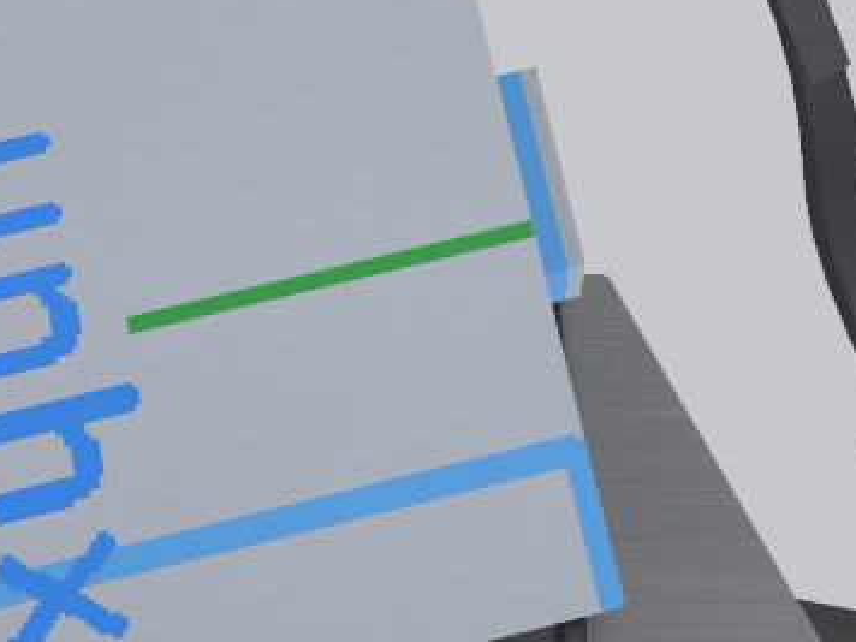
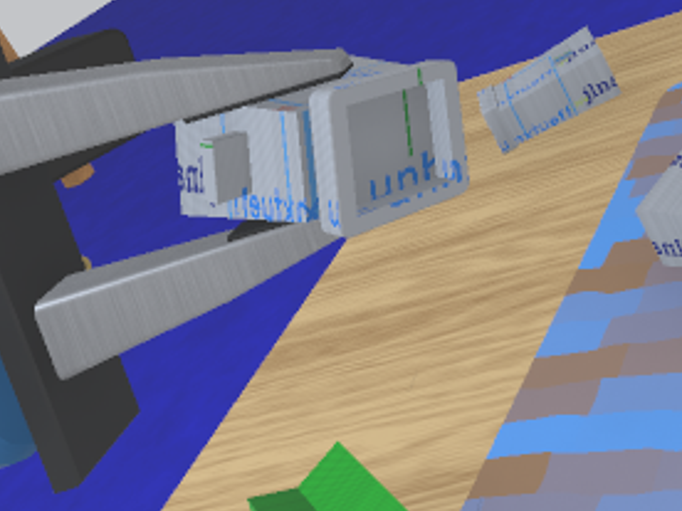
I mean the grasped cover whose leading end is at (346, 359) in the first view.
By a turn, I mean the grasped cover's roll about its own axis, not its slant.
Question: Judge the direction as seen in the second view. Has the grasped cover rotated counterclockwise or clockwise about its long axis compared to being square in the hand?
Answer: clockwise
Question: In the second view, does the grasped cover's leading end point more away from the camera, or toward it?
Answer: toward
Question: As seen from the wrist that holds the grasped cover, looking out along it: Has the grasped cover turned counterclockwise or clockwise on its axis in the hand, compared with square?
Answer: counterclockwise
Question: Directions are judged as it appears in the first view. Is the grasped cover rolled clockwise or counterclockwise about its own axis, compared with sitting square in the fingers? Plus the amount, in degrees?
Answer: 14 degrees counterclockwise
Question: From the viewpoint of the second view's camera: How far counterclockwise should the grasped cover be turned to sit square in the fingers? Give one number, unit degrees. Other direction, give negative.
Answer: 14
